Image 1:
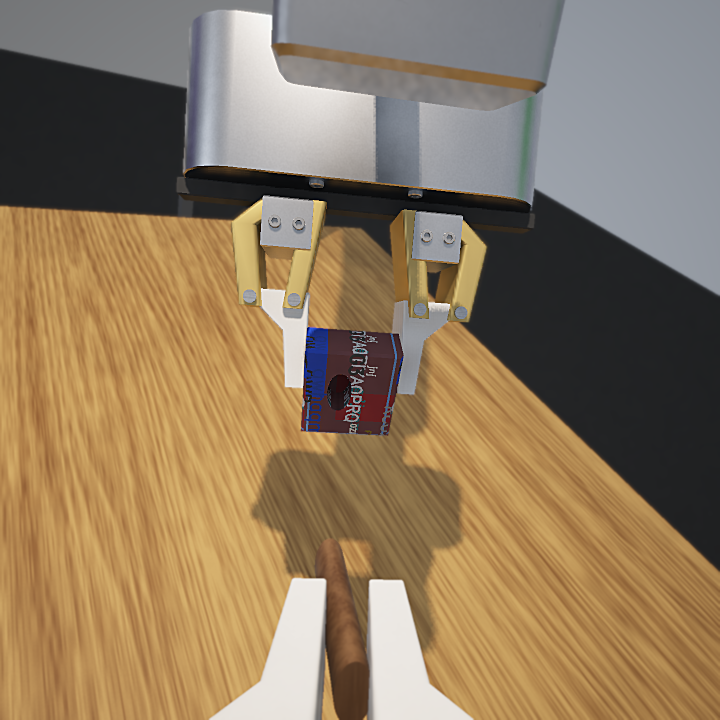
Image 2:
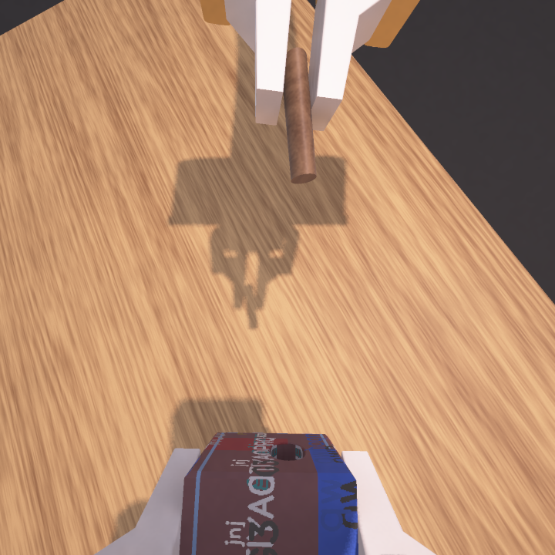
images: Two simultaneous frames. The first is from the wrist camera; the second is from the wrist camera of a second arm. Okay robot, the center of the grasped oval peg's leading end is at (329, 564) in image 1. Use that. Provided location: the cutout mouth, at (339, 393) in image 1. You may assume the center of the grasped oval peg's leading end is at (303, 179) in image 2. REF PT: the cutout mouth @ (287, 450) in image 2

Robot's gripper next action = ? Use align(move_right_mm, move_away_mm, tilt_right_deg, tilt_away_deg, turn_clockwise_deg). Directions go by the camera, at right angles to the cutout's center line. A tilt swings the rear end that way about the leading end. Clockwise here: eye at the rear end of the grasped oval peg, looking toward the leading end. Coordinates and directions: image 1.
align(3.1, 4.4, -8, 16, 3)
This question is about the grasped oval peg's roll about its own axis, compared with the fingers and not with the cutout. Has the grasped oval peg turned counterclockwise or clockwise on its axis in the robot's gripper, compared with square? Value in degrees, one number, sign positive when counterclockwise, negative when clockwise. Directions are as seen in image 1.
0
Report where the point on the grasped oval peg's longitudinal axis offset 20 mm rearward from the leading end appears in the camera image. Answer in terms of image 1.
(343, 639)
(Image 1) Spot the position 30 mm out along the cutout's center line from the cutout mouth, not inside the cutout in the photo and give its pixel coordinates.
(340, 452)
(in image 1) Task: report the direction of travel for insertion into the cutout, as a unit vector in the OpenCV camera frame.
[-0.05, -0.55, 0.83]
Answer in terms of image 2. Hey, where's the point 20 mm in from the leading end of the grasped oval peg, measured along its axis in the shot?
(297, 104)
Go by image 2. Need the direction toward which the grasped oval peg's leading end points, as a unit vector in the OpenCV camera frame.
[0.09, 0.99, 0.09]
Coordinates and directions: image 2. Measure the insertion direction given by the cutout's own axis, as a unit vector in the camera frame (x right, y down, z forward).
[-0.02, 0.98, -0.21]
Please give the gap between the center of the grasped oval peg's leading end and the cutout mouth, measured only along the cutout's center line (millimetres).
71
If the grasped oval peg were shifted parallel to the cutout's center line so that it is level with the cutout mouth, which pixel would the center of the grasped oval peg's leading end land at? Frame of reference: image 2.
(302, 455)
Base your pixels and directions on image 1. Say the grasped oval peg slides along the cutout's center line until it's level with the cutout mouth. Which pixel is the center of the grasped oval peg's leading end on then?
(330, 383)
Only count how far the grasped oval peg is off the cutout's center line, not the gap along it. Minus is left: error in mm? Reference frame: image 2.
4 mm
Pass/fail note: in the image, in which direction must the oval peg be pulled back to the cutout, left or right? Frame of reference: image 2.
Left
